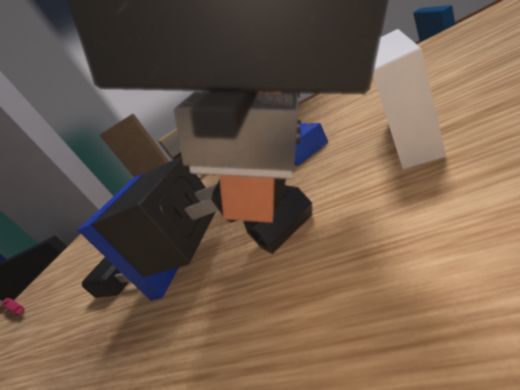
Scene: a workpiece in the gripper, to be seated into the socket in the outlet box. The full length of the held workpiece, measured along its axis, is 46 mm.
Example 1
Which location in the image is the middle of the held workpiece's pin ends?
(193, 205)
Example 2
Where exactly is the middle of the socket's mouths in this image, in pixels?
(184, 205)
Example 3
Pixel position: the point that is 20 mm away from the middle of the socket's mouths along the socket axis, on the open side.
(216, 192)
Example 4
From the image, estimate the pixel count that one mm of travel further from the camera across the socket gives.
1.3
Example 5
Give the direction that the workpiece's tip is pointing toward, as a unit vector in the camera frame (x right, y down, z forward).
[-0.86, 0.31, 0.41]
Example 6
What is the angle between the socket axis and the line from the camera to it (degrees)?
52°
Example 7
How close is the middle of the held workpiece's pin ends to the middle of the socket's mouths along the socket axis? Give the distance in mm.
7.8 mm
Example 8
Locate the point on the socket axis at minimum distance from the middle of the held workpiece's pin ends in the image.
(196, 200)
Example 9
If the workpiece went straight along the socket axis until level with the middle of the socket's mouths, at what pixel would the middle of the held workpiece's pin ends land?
(181, 210)
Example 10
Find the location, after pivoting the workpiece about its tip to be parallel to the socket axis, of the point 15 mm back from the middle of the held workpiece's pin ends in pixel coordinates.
(218, 196)
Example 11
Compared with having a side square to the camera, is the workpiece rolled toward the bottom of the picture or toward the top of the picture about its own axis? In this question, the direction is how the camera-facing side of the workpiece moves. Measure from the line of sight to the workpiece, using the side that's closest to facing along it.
down
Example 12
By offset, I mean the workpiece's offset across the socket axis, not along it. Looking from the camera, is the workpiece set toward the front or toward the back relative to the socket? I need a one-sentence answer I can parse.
It is set toward the front.
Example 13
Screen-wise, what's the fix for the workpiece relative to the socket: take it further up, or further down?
Take it further up on the screen.
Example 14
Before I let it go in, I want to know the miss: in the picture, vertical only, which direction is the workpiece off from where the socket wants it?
Down
